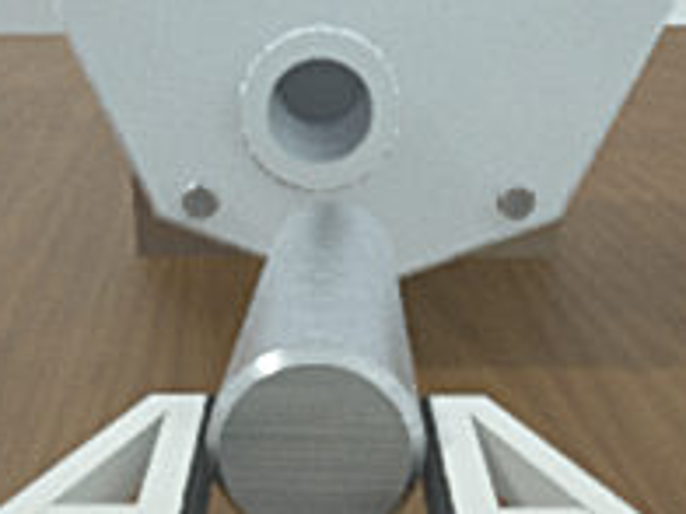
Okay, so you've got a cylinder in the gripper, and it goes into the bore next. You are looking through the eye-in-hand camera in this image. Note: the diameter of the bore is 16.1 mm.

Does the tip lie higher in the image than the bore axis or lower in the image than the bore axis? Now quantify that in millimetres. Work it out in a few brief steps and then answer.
Tip at (331, 258), bore at (320, 112)
Gap along the axis ≈ 25.8 mm
Pushed straight in, it lands at (330, 204)
Its miss has a component of 91.7 px down in the image
Scale that way ≈ 6.44 px/mm
Offset = 91.7 / 6.44 = 14.2 mm
Answer: 14.2 mm lower
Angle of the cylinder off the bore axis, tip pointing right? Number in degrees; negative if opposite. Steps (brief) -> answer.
Tip at (331, 258)
50 mm back along its center line: (320, 386)
If it were straight, that would be at (337, 446)
The difference has a component of 18.0 px left
At about 11.58 px/mm, that's 18.0 / 11.58 = 1.6 mm
Its back end leans asin(1.6 / 50) = 2° that way, so its tip points right
Answer: 2
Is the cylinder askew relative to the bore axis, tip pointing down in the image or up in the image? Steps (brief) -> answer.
Tip at (331, 258)
50 mm back along its center line: (320, 386)
If it were straight, that would be at (337, 446)
The difference has a component of 58.4 px up in the image
At about 10.23 px/mm, that's 58.4 / 10.23 = 5.7 mm
Its back end leans asin(5.7 / 50) = 7° that way, so its tip points down in the image
Answer: down
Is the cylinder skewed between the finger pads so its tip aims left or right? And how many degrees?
2° right
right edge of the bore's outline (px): (373, 113)
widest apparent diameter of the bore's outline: 108 px
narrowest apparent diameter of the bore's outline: 106 px
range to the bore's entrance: 15.6 cm
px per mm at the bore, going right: 6.6
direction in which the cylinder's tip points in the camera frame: [0.06, -0.30, 0.95]
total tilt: 7°
